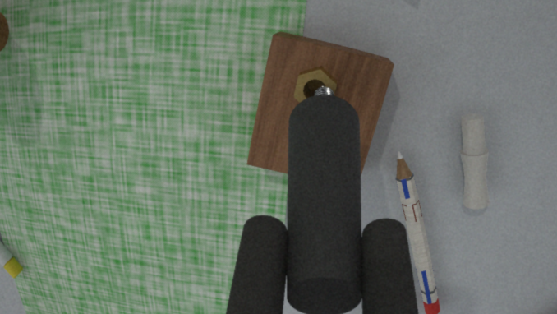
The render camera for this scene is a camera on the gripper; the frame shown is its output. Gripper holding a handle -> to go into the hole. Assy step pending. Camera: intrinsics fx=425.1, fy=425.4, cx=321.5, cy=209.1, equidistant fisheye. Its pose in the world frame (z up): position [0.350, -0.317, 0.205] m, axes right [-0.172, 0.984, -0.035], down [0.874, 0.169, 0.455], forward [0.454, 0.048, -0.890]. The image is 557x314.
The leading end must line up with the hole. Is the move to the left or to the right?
left
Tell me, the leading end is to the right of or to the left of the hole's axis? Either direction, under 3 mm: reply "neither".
right
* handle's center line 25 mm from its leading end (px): (324, 130)
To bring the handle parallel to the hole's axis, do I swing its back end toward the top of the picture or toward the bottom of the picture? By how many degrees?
up, 19.3°
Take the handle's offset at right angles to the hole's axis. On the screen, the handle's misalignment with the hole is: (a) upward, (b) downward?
(b) downward
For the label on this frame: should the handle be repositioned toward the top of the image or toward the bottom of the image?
Top
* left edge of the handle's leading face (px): (314, 94)
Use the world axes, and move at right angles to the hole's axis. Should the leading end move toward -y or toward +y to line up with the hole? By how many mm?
-y, 4 mm
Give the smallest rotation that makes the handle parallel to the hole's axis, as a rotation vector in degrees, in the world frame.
[5, -19, 0]
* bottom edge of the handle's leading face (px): (324, 102)
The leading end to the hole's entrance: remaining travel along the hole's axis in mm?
Hard to tell when looking along the axis: roughly 0 to 9 mm. A side view would settle it.
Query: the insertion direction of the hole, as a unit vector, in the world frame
[0.00, 0.00, -1.00]
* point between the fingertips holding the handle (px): (324, 238)
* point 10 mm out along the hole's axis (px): (313, 95)
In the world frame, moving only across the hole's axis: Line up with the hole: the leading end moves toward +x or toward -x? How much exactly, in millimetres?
-x, 1 mm
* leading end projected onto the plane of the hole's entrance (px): (324, 93)
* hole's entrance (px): (315, 90)
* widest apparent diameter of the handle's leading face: 19 px
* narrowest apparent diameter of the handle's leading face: 16 px
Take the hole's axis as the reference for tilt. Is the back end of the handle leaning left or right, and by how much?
Right, 1.7°
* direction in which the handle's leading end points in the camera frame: [0.00, -0.72, 0.69]
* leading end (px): (324, 94)
